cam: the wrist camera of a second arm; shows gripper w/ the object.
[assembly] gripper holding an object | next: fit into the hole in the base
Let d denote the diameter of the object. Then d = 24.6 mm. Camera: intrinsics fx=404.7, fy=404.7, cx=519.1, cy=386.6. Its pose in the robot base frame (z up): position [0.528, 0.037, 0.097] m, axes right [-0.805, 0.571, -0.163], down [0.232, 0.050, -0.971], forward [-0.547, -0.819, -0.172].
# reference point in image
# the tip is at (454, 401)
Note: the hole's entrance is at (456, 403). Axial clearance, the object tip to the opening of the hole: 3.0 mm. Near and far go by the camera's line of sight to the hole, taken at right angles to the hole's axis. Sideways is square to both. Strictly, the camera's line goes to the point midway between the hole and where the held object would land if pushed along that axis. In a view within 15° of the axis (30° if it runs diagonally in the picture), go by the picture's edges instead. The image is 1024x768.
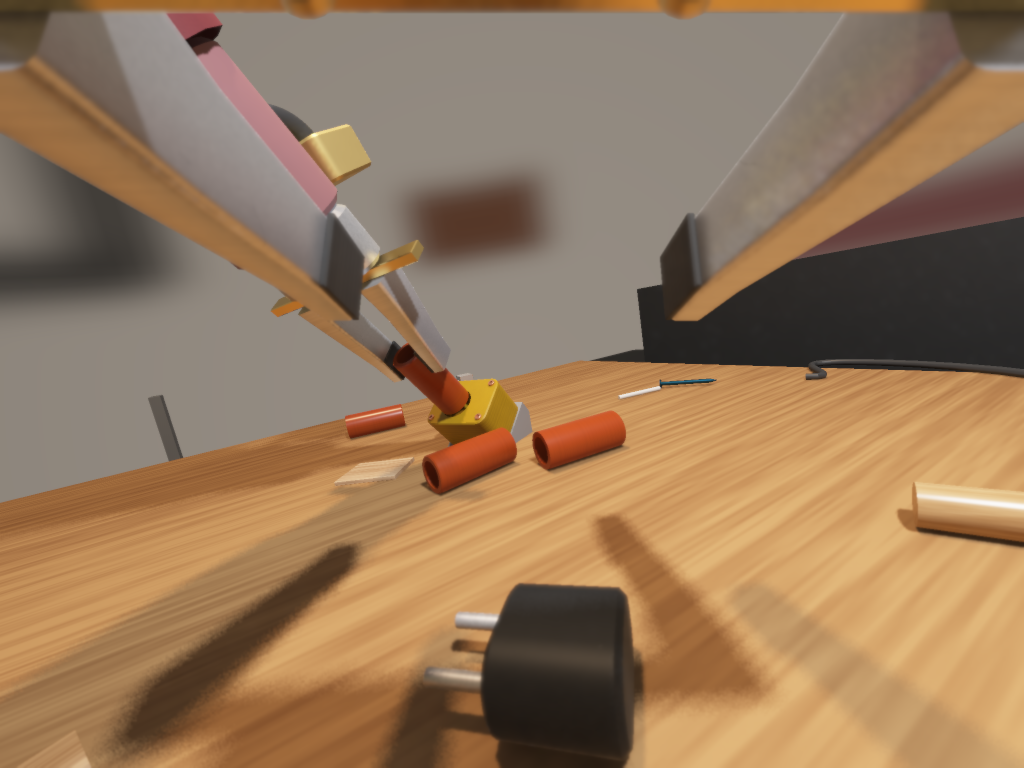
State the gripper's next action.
It's lined up and straight, so slide it straight in.

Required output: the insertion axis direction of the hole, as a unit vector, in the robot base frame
[-0.59, -0.26, -0.76]

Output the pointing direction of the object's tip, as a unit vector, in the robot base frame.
[-0.59, -0.27, -0.76]

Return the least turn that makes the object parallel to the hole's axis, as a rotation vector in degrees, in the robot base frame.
[0, 0, 0]

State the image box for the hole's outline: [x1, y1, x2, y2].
[443, 390, 470, 416]

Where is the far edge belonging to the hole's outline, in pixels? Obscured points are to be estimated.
(450, 396)

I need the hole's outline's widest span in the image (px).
33

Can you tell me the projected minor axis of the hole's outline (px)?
20

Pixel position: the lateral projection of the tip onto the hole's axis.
(454, 401)

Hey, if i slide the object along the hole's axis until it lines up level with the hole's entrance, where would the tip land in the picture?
(456, 403)

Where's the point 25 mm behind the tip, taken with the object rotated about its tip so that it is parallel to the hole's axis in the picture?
(435, 381)

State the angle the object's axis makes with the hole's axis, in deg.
1
